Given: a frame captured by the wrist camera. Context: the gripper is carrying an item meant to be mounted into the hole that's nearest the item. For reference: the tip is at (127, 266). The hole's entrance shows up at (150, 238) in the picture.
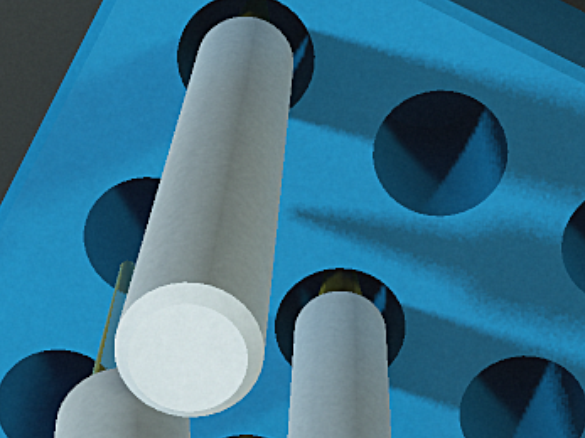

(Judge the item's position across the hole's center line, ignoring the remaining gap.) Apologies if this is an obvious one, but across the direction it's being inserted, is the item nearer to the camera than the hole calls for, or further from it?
nearer

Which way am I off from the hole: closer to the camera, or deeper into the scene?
Closer to the camera.

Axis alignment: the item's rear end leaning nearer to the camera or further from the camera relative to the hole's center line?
Nearer

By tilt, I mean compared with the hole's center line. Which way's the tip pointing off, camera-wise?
Away from the camera.

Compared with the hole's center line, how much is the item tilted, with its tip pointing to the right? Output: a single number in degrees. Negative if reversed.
-7

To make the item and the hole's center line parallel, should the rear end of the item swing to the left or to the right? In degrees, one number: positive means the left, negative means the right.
+7
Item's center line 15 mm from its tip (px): (125, 350)
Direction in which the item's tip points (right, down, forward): [-0.13, -0.26, 0.96]
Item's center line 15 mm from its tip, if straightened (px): (101, 351)
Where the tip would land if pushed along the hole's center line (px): (156, 170)
